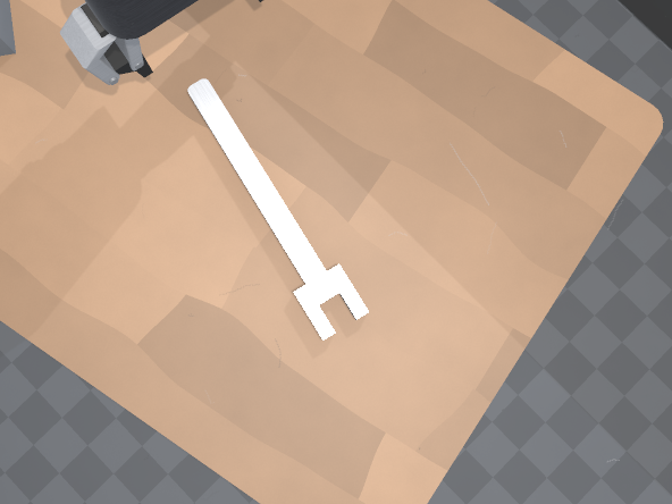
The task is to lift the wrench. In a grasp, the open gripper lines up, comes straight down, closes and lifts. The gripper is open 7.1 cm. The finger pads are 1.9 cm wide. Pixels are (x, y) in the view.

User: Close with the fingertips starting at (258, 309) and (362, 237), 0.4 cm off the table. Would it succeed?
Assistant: Yes.
